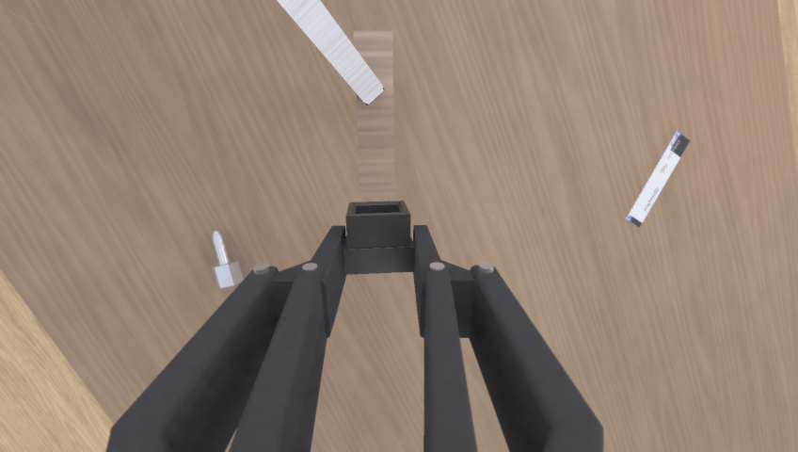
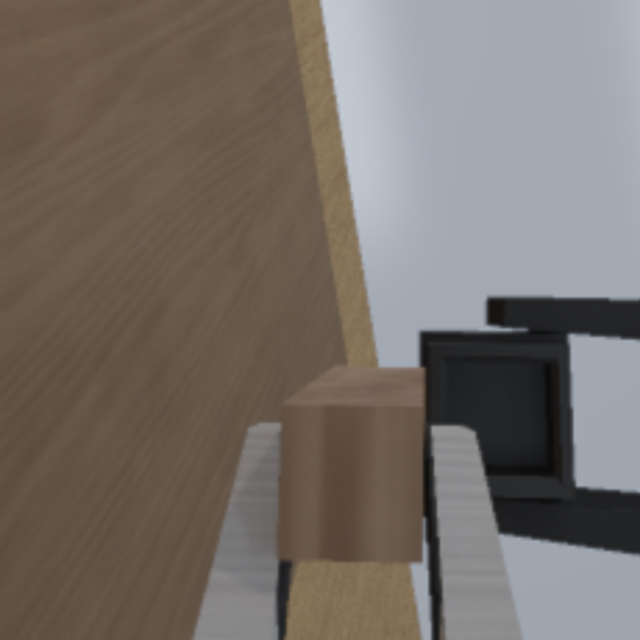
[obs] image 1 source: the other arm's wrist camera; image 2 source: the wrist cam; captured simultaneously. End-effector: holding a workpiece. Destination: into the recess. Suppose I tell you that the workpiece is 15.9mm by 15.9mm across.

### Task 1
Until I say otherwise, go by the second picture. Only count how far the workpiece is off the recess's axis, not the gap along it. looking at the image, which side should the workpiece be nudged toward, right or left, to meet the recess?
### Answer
right
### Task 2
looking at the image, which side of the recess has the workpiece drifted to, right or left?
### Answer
left
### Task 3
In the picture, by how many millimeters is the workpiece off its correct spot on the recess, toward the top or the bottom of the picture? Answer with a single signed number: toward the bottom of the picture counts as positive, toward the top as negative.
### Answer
-0.7 mm
